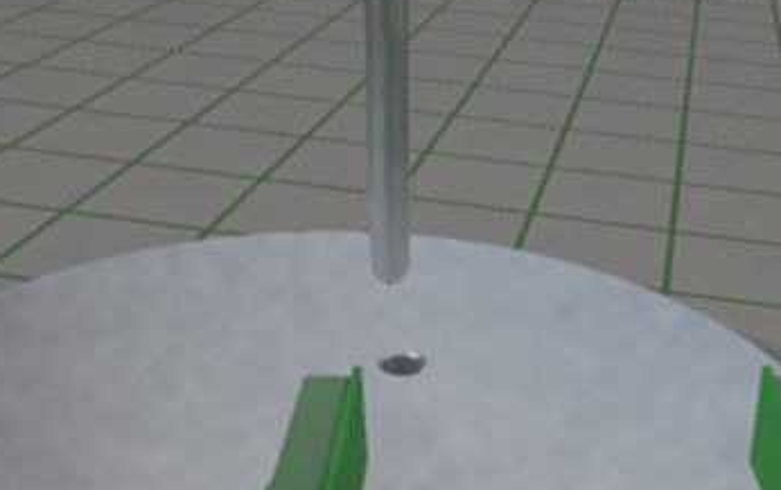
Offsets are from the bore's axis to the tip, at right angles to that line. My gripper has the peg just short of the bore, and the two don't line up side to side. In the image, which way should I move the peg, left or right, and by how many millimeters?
Right, 1.5 mm

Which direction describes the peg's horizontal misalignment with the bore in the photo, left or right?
Left
